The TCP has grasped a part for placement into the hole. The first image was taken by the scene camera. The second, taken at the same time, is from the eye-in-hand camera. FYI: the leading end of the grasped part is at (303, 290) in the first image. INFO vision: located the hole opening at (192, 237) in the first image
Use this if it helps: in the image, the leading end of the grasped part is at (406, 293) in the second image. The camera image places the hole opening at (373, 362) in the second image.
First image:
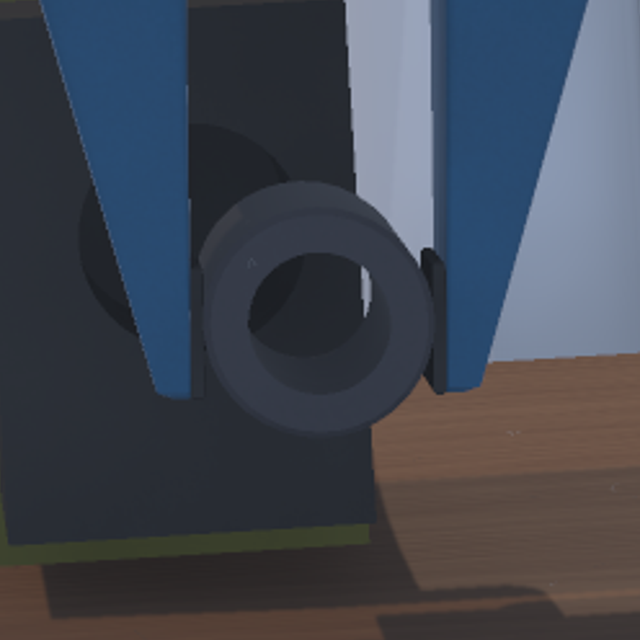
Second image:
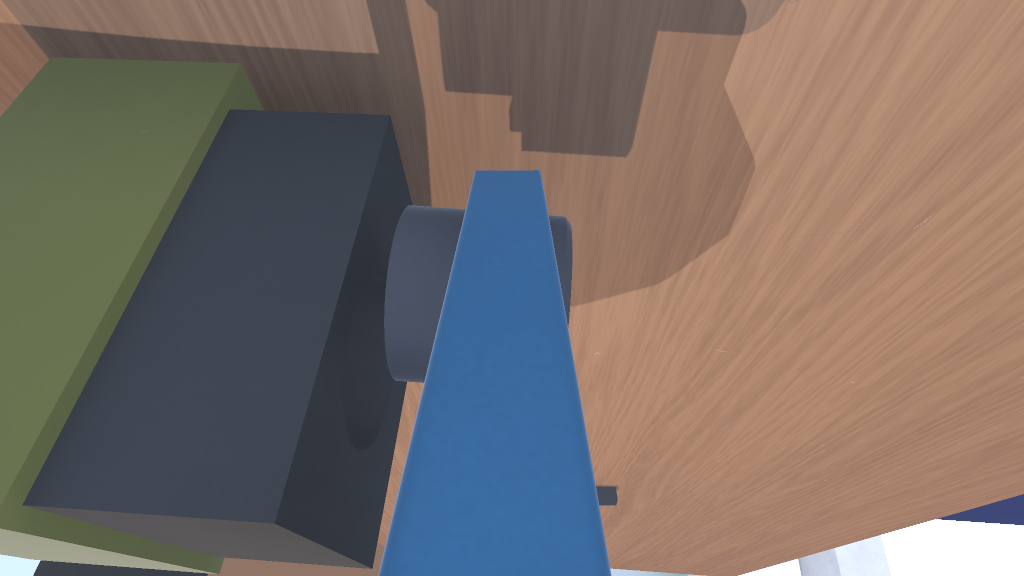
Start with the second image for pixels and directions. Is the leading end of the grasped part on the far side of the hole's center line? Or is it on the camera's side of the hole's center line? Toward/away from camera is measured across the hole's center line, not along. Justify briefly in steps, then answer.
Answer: Leading end at (406, 293), hole at (373, 362)
Gap along the axis ≈ 7.7 mm
Pushed straight in, it lands at (363, 290)
Its miss has a component of 15.8 px towards the camera
Scale that way ≈ 1.68 px/mm
Offset = 15.8 / 1.68 = 9.4 mm
So: Camera's side
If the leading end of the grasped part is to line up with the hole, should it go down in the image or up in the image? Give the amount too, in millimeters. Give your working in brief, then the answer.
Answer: Leading end at (406, 293), hole at (373, 362)
Gap along the axis ≈ 7.7 mm
Pushed straight in, it lands at (363, 290)
Its miss has a component of 71.2 px up in the image
Scale that way ≈ 5.52 px/mm
Offset = 71.2 / 5.52 = 12.9 mm
So: Down, 12.9 mm
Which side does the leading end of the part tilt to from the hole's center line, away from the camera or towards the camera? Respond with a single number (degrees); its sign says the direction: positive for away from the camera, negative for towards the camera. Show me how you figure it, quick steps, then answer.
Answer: Leading end at (406, 293)
10 mm back along its center line: (464, 297)
If it were straight, that would be at (463, 295)
The difference has a component of 0.3 px away from the camera
At about 0.87 px/mm, that's 0.3 / 0.87 = 0.3 mm
Its back end leans asin(0.3 / 10) = 2° that way, so its leading end points towards the camera
So: -2
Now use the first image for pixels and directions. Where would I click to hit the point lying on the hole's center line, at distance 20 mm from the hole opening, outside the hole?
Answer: (205, 258)
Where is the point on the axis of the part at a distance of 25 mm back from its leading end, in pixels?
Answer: (318, 320)
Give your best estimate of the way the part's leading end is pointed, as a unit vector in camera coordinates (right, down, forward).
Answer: [0.04, 0.00, 1.00]
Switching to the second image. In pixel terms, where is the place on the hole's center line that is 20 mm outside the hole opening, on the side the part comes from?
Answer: (478, 368)
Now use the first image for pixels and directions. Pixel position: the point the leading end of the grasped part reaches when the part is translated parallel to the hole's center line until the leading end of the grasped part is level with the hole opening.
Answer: (296, 281)
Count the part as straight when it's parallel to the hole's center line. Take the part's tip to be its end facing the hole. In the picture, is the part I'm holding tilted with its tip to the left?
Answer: No
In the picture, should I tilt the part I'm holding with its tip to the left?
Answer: Yes
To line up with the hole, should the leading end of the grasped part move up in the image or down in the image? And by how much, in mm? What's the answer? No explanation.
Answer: Up, 6.2 mm
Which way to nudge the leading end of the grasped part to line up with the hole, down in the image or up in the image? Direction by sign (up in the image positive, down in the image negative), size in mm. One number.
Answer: +6.2
